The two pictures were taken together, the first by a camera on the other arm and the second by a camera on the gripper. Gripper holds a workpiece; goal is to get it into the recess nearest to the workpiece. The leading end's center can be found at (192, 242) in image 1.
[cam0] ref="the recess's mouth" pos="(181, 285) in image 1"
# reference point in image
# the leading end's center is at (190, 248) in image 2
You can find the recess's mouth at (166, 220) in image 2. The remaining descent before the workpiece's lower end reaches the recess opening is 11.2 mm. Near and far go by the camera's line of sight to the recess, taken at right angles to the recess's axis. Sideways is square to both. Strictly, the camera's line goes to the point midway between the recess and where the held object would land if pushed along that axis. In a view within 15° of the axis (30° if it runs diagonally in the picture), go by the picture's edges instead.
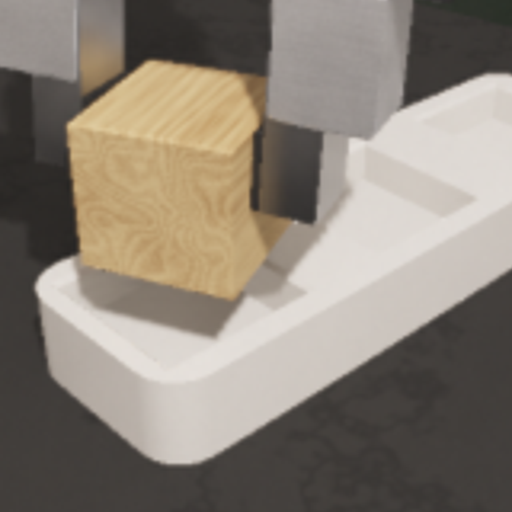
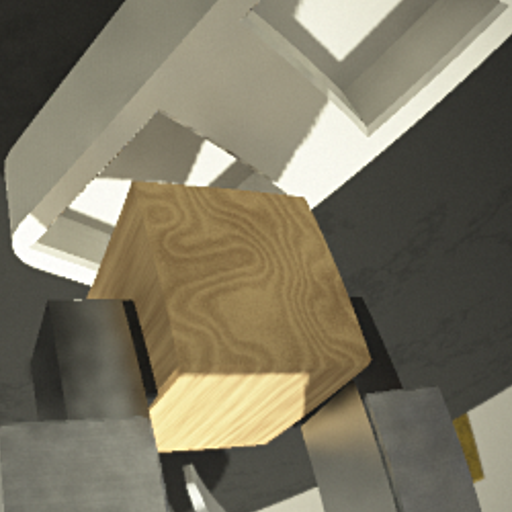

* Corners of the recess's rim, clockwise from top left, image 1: (57, 283), (192, 220), (309, 288), (168, 365)
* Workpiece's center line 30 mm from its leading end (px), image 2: (223, 371)
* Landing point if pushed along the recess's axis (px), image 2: (177, 210)
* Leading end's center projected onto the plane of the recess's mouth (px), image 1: (193, 279)

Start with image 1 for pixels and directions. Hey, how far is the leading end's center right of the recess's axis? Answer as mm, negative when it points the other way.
3.2

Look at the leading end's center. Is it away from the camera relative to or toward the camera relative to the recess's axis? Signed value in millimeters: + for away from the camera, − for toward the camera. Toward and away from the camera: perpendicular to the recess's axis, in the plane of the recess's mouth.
2.6

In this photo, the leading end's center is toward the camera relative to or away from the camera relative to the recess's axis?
Away

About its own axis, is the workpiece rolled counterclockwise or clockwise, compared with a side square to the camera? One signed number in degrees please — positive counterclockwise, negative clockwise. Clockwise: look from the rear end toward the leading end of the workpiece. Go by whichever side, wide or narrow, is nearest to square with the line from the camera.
-27

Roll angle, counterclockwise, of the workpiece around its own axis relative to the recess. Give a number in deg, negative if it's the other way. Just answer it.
25
